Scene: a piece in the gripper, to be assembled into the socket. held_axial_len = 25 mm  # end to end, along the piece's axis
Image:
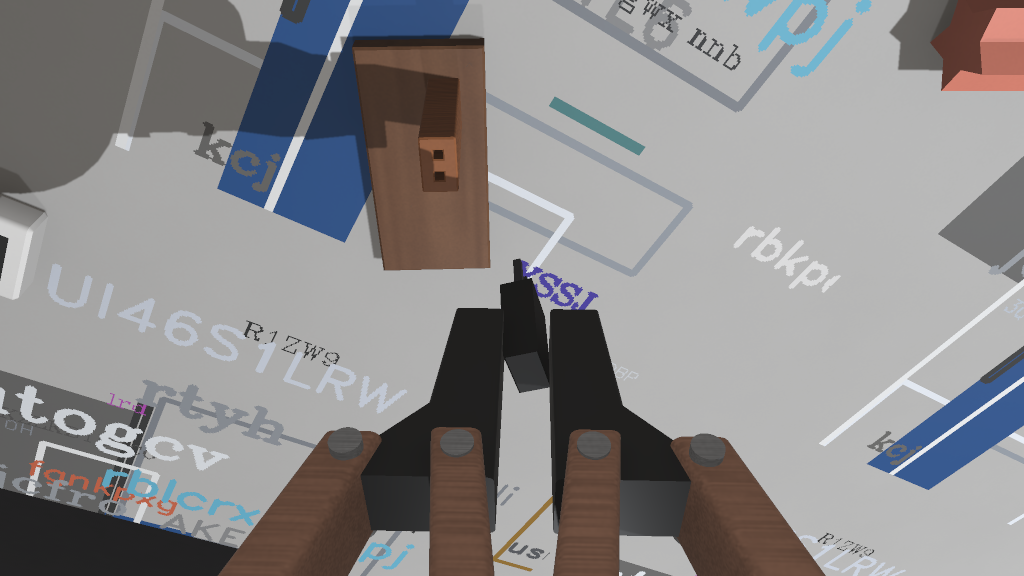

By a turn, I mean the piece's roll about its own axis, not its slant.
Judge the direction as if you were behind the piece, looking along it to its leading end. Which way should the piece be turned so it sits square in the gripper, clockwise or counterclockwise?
clockwise

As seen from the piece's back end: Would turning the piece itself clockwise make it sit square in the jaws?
yes

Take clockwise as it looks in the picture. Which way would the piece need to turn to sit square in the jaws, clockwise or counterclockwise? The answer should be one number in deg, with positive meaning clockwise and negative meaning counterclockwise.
14.2
